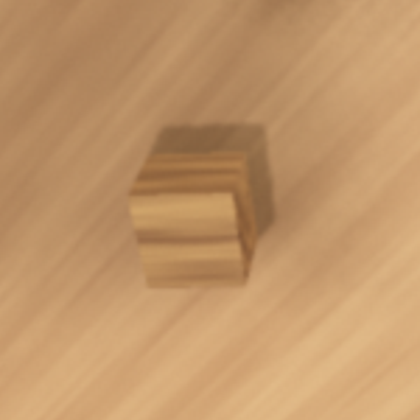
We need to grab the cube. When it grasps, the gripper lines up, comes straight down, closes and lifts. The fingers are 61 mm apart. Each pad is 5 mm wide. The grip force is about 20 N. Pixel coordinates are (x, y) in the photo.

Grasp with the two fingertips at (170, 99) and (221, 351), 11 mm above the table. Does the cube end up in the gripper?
Yes
